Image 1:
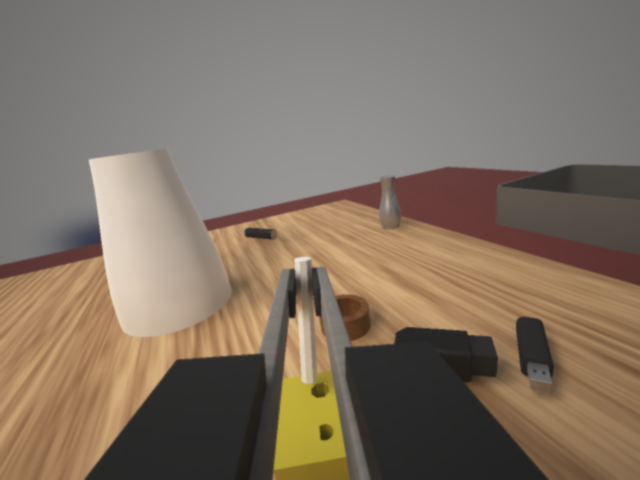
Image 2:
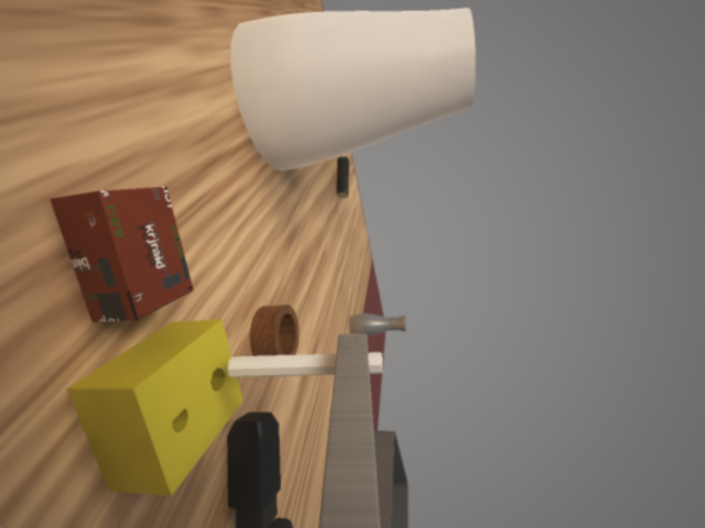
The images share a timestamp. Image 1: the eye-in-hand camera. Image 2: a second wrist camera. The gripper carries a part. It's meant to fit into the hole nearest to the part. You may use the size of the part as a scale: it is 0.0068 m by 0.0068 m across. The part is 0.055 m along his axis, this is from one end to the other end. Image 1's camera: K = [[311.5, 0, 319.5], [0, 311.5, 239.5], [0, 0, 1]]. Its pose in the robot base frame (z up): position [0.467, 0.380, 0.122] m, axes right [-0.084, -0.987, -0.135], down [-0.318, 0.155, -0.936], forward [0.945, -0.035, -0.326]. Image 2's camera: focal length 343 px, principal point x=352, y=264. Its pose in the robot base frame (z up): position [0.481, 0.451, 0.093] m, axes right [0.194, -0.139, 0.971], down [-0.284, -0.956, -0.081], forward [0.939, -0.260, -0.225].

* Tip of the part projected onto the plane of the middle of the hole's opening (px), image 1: x=311, y=388
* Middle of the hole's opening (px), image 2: x=218, y=379
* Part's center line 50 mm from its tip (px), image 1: x=303, y=269
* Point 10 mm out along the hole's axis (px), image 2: x=242, y=379
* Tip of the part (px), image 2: x=231, y=367
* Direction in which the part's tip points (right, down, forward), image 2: [-1.00, 0.03, 0.02]
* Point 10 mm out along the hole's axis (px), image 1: x=317, y=372
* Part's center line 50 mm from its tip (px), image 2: x=369, y=363
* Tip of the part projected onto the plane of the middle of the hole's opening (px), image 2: x=218, y=367
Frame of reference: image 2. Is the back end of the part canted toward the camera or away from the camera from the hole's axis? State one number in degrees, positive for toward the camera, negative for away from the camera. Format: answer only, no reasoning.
-12
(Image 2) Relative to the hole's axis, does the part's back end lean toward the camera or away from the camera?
Away
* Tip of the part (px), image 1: x=309, y=379
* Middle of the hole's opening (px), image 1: x=320, y=390
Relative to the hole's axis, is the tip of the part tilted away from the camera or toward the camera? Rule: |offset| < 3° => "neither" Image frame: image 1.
Toward
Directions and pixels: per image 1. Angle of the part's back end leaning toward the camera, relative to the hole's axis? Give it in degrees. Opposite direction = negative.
-10
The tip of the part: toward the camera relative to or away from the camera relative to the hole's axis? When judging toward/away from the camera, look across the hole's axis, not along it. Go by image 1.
Away
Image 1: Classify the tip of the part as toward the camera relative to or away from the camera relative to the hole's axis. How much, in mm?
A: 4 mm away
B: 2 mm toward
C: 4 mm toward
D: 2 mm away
D
